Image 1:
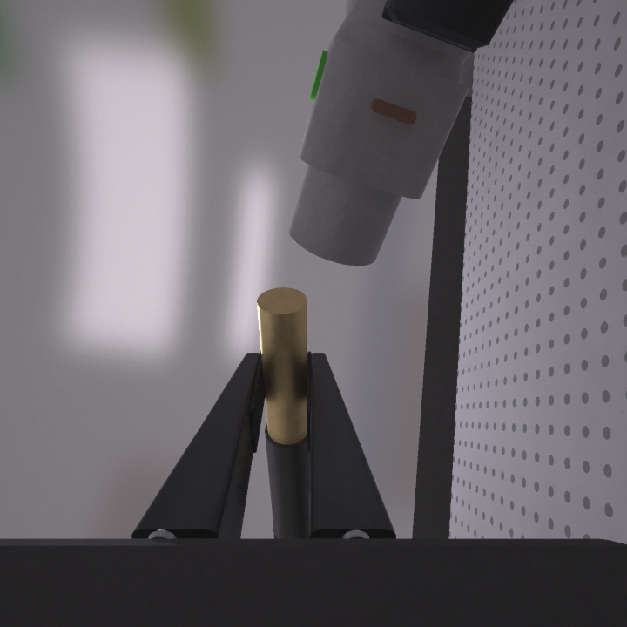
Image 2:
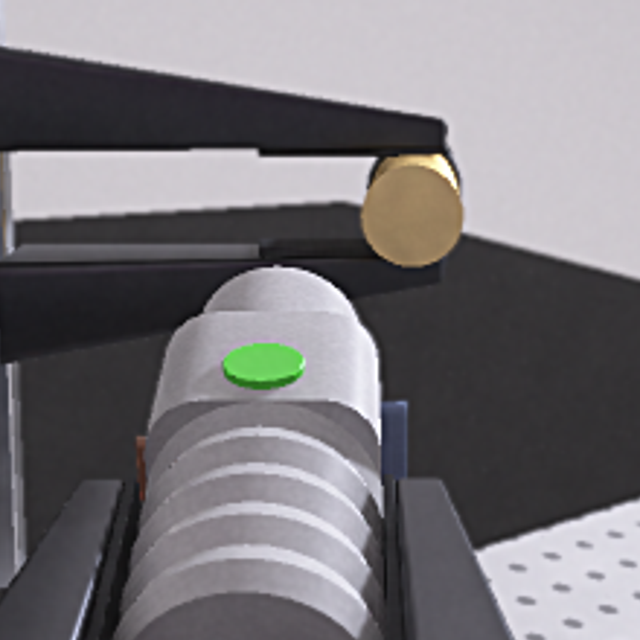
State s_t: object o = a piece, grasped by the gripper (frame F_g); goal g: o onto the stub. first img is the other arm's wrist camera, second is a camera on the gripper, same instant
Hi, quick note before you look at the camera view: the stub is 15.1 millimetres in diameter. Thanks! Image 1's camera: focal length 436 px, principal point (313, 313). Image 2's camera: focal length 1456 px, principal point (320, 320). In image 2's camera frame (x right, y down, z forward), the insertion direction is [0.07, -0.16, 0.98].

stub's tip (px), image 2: (412, 216)
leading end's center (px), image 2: (279, 340)
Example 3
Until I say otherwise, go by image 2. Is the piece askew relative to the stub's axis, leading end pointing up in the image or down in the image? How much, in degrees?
up, 17°
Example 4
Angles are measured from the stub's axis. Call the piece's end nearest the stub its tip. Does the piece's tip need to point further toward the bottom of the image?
Yes
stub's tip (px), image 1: (281, 300)
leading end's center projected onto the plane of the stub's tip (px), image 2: (296, 309)
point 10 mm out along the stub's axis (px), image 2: (412, 222)
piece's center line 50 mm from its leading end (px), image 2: (259, 567)
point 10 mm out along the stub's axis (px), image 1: (280, 271)
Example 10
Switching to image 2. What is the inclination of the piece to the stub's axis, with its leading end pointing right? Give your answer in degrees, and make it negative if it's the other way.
-3
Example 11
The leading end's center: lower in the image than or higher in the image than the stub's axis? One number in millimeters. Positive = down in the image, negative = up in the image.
14.1
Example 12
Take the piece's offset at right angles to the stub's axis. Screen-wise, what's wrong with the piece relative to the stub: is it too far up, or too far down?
It's too far down on the screen.
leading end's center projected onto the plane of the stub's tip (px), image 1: (330, 334)
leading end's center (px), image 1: (332, 243)
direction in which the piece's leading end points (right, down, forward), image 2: [0.02, -0.45, 0.89]
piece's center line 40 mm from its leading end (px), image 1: (399, 55)
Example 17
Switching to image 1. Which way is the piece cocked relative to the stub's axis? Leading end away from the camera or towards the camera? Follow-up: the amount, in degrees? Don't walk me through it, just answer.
towards, 2°
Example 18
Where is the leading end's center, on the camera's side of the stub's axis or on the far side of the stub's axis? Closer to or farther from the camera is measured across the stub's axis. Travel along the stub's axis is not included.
camera's side
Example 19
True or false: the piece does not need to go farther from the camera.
False
